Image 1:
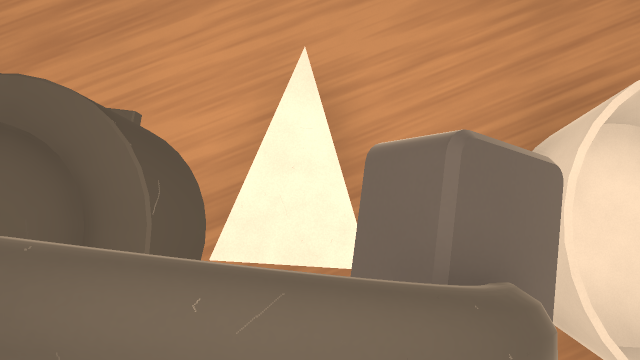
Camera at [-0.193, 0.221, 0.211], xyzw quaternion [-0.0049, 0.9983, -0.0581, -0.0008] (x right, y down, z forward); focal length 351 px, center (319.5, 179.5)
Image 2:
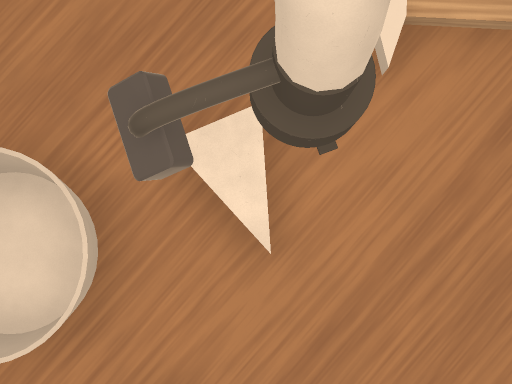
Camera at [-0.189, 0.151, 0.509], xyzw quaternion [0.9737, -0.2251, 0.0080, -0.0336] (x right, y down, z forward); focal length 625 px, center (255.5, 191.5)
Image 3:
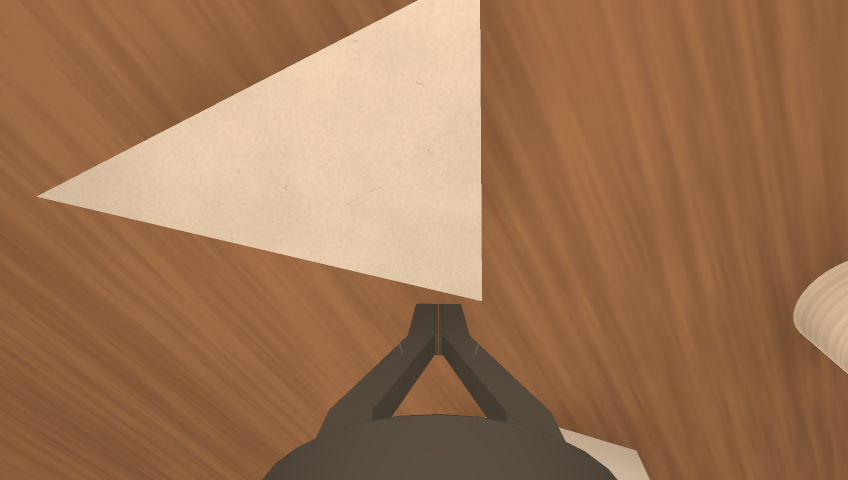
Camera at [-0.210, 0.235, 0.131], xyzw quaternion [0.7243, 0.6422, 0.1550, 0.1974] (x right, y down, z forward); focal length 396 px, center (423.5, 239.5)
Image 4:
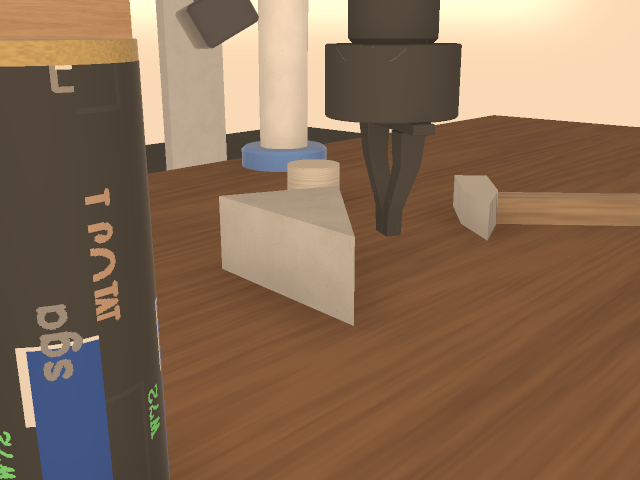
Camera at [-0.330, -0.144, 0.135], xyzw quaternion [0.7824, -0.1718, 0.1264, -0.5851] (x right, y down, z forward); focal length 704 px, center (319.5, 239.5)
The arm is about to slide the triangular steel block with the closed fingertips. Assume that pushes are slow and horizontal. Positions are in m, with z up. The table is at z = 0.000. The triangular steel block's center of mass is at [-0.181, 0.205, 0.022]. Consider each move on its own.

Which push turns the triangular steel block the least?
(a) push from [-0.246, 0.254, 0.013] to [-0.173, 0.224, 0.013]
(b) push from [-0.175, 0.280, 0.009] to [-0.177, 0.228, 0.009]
(b)

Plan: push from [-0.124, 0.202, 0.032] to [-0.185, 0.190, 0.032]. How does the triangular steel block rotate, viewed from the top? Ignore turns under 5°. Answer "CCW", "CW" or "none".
CW

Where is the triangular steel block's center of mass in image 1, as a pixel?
[297, 192]
